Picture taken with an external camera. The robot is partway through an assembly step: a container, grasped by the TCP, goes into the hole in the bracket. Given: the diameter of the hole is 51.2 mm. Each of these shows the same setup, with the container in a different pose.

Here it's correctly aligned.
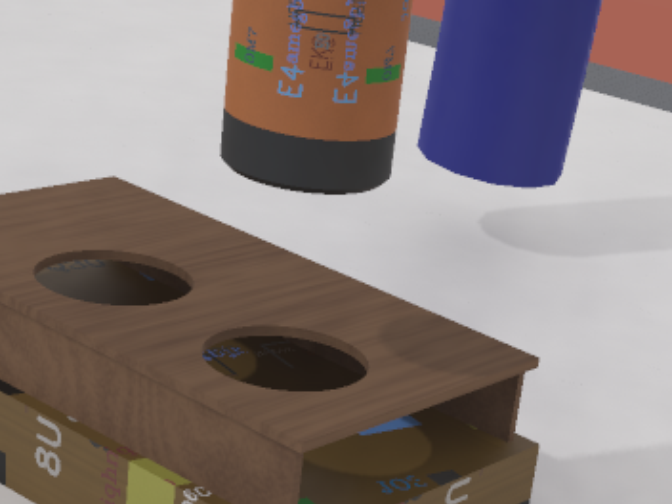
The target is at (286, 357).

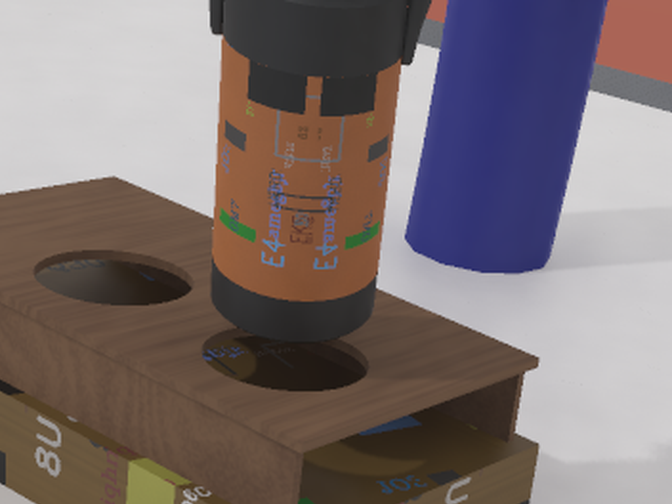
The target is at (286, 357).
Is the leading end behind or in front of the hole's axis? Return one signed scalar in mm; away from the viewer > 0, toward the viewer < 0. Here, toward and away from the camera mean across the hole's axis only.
6.7
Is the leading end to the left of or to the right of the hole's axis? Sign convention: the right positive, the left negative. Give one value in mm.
0.2

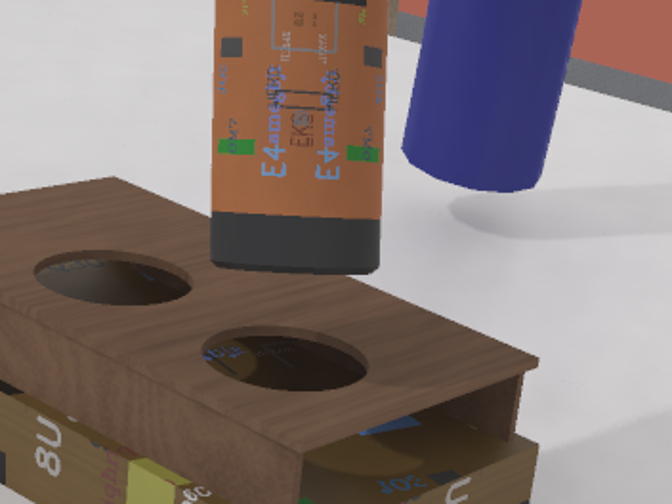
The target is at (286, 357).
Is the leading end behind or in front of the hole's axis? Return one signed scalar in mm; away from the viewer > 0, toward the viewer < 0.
-7.4
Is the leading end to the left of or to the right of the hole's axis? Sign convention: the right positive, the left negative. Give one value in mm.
-0.1

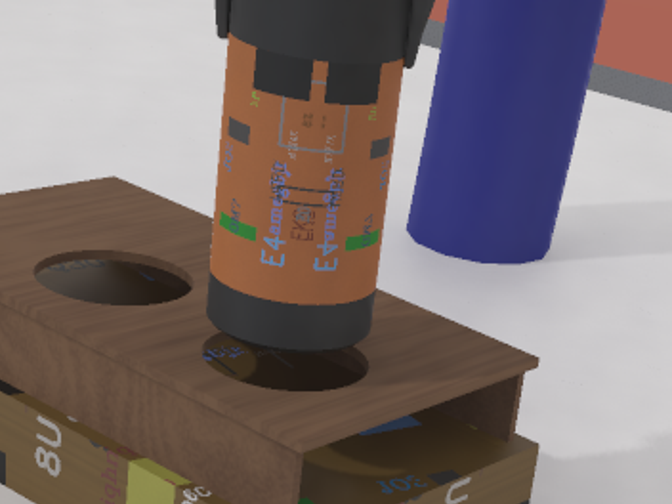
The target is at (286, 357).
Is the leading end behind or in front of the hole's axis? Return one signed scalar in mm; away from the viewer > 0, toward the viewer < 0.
-0.5
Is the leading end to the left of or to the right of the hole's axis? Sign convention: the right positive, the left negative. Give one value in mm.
-0.3

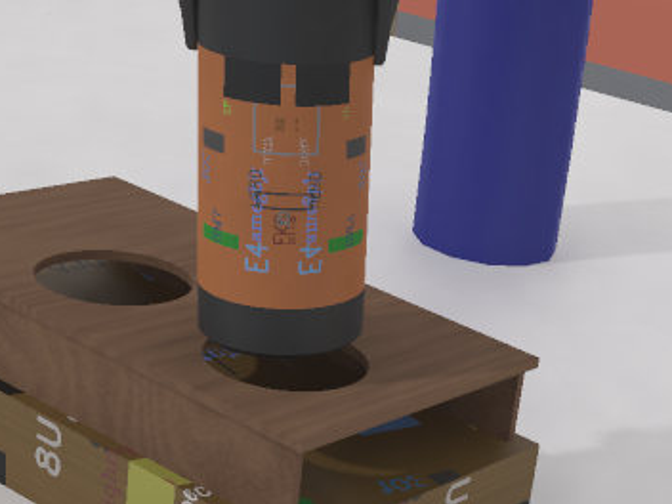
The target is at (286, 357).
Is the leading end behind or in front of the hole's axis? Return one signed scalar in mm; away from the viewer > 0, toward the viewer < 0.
-0.5
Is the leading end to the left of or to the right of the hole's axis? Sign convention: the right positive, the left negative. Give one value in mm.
-2.5

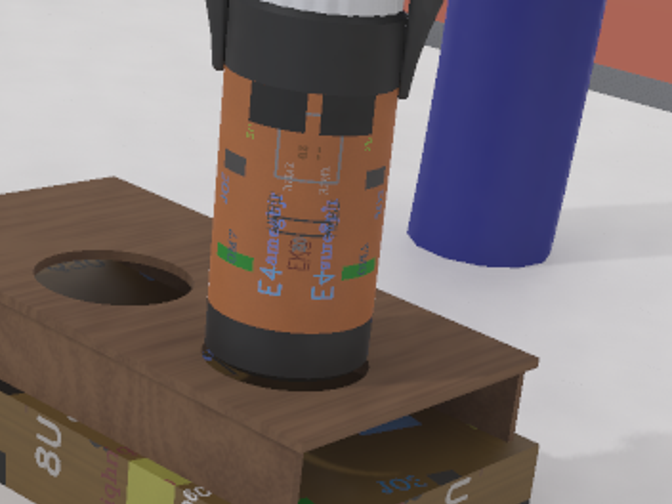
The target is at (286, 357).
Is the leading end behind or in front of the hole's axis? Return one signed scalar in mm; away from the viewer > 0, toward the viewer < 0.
-0.3
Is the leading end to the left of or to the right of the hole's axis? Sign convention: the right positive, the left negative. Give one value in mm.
-0.1

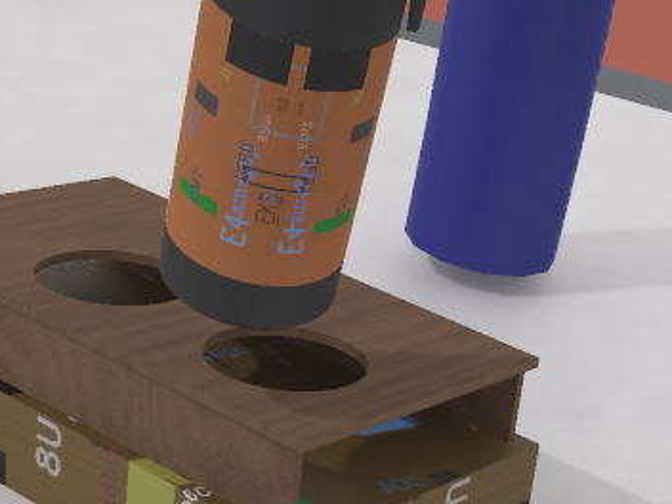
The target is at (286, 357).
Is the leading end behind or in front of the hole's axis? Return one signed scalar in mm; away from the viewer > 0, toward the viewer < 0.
-29.5
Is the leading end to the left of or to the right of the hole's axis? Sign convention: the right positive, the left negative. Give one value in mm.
-13.3
